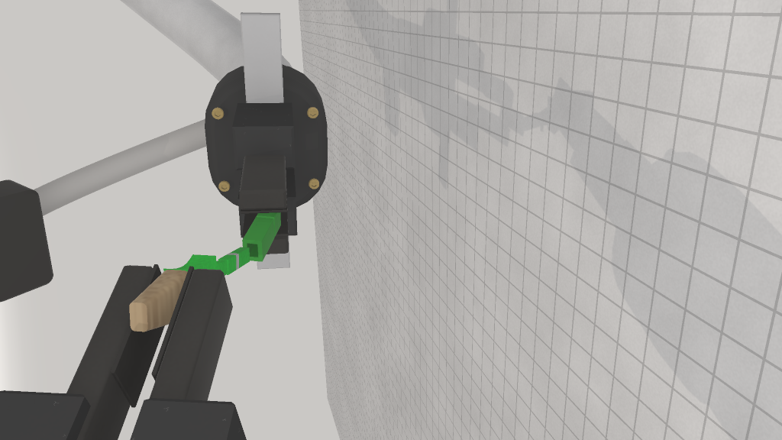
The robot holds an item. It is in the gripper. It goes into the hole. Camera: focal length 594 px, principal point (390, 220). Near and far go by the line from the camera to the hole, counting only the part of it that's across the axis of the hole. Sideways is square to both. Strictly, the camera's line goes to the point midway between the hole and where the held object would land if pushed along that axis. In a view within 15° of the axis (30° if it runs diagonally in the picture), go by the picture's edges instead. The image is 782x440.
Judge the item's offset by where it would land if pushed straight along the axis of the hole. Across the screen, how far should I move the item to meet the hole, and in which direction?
1.4 mm to the right

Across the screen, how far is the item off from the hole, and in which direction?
1.4 mm to the left

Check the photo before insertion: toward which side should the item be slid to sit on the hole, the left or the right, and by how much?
The right, 1.4 mm

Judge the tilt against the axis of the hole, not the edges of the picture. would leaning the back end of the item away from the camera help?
yes

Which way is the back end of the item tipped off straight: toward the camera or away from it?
The back end is tipped toward the camera.

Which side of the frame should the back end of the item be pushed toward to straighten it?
Right

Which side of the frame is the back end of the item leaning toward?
Left
